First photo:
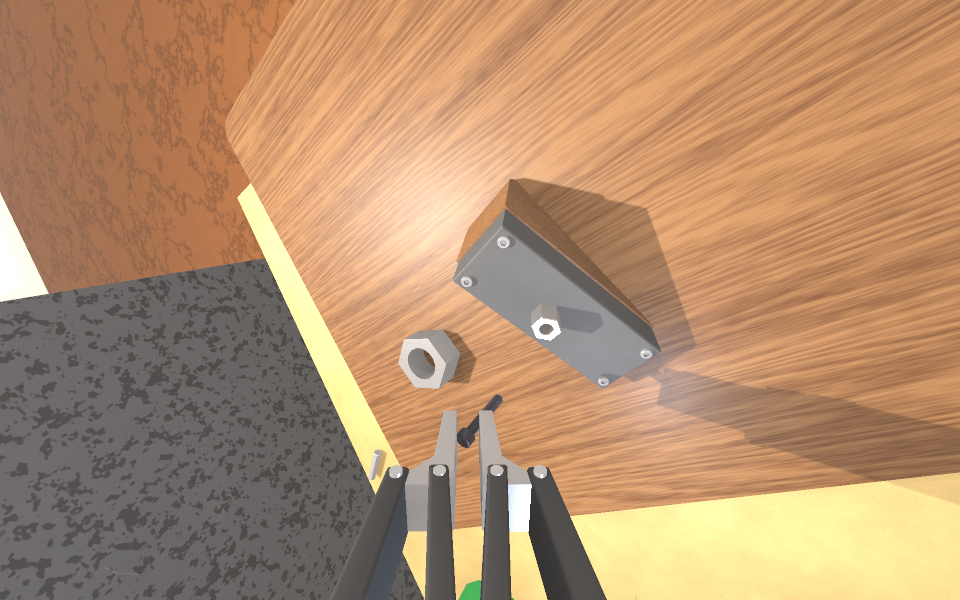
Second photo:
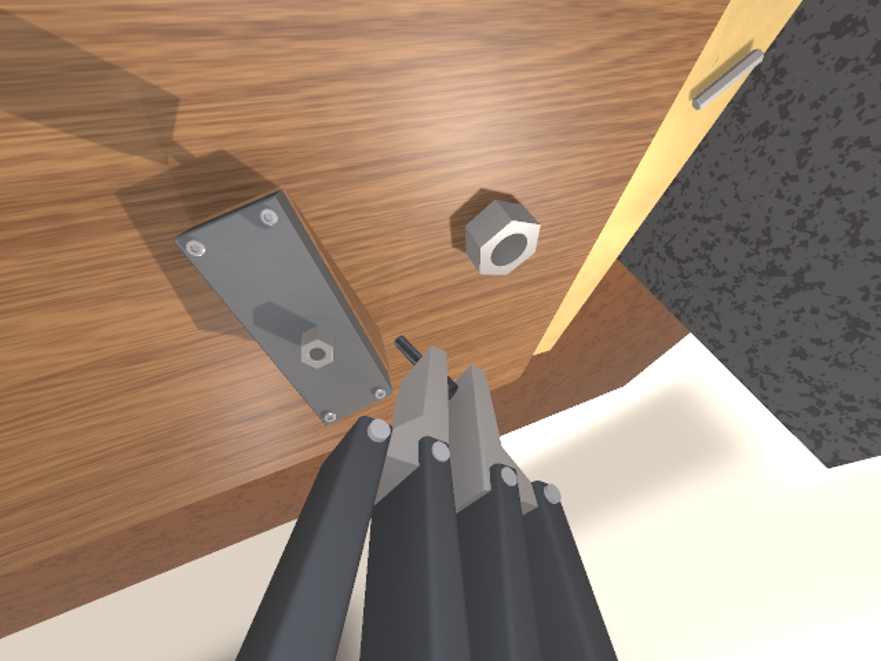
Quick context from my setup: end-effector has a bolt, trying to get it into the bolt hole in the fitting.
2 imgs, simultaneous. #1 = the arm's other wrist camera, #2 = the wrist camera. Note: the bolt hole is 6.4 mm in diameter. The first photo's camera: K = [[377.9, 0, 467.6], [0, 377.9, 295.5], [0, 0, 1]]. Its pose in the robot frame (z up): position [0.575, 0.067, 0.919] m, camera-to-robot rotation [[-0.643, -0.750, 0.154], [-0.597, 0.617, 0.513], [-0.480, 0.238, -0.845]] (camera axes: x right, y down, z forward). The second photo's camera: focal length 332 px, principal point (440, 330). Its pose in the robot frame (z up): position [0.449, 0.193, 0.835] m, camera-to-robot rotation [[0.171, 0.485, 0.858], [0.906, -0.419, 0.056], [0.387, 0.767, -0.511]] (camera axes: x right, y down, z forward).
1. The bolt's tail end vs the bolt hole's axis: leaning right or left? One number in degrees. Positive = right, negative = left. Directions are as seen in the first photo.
-28

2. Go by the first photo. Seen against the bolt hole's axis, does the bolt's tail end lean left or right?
left

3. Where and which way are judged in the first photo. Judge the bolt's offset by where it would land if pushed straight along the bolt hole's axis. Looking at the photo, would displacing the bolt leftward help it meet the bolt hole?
No

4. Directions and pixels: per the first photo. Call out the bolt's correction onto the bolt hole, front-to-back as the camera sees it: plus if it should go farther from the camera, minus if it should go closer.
-28.1 mm

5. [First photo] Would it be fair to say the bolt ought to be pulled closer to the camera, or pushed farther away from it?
pulled
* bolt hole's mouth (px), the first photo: (546, 329)
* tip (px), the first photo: (499, 397)
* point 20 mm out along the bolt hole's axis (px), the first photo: (547, 357)
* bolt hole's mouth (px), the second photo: (317, 354)
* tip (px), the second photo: (399, 340)
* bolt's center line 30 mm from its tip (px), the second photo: (450, 393)
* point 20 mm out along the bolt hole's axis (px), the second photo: (314, 383)
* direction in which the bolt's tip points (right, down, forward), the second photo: [-0.63, -0.58, 0.52]
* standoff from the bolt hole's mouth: 20.0 mm
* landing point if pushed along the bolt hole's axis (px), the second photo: (391, 317)
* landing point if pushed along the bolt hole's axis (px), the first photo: (501, 369)
